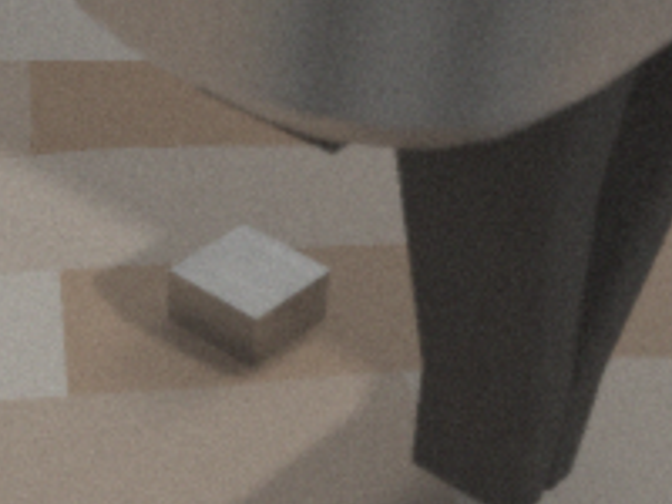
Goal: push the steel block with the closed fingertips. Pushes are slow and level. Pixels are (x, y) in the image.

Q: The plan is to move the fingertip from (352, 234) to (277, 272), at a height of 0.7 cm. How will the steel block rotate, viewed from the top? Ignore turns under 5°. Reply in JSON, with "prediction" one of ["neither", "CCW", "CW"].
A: {"prediction": "neither"}
